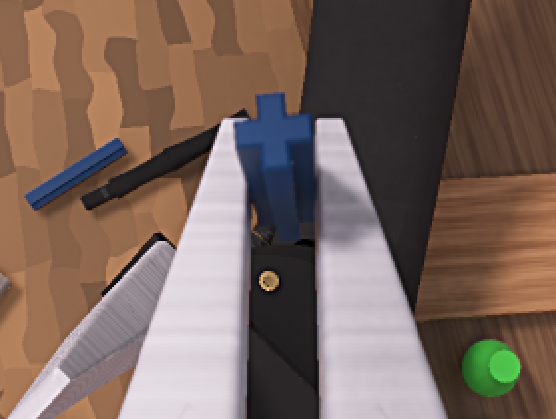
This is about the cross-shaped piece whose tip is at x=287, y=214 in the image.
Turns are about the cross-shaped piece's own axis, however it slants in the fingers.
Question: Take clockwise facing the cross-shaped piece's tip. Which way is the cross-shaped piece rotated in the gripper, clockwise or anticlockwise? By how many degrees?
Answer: Clockwise, 6 degrees

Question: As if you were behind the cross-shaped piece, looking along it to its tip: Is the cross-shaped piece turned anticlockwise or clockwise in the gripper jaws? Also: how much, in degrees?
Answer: Anticlockwise, 6 degrees
